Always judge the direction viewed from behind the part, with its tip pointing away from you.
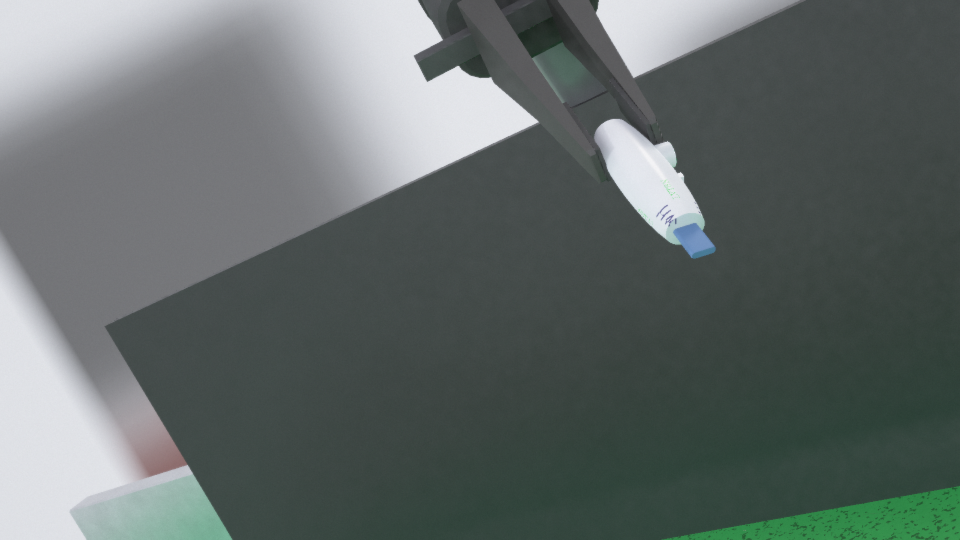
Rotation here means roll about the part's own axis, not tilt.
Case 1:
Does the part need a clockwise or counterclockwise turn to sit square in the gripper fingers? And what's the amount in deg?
Clockwise, 14°
